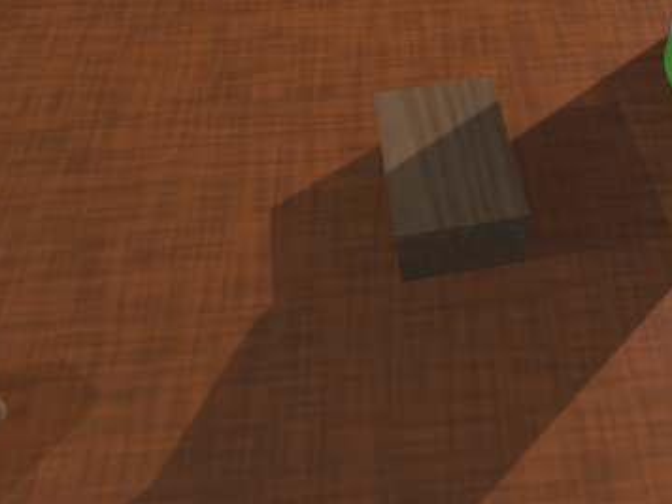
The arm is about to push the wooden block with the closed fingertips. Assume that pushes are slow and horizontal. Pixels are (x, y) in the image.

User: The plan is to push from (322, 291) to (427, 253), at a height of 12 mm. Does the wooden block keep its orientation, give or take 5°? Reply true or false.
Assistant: false
